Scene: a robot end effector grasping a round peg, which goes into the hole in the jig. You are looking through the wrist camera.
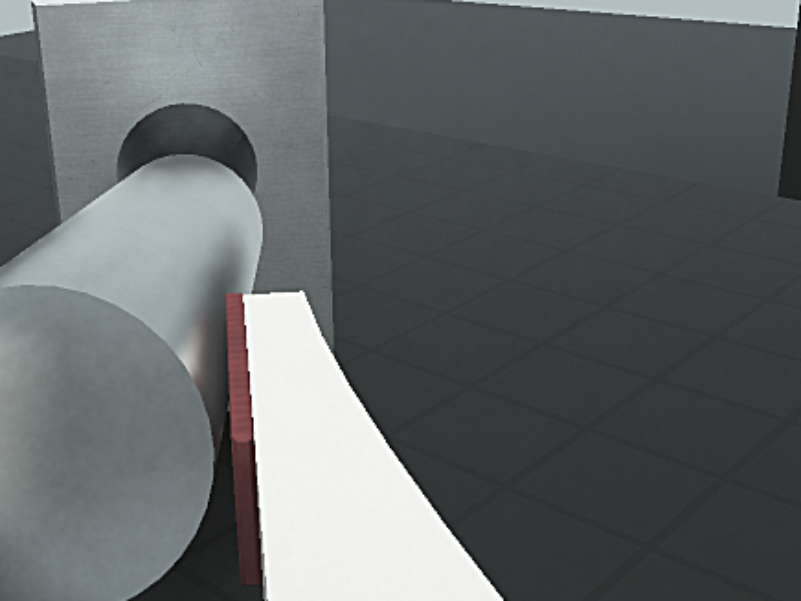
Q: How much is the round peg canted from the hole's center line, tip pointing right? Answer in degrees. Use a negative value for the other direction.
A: 5
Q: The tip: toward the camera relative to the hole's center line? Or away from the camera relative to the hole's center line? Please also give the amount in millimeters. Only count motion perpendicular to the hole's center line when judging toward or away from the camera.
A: away, 4.2 mm
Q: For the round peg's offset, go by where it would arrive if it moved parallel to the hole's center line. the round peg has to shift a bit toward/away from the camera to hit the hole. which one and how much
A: toward, 4.2 mm
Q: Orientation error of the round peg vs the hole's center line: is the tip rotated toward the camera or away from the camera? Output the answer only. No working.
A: away
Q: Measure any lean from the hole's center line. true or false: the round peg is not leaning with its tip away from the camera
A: false
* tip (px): [185, 231]
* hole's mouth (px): [187, 172]
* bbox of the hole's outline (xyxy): [116, 103, 257, 238]
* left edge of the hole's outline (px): [116, 168]
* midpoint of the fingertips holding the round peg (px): [88, 364]
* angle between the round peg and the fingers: 11°
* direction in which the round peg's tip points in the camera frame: [0.03, -0.17, 0.98]
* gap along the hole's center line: 28.7 mm
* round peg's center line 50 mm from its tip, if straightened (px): [179, 333]
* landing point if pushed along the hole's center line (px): [187, 190]
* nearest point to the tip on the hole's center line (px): [184, 212]
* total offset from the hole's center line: 4.2 mm
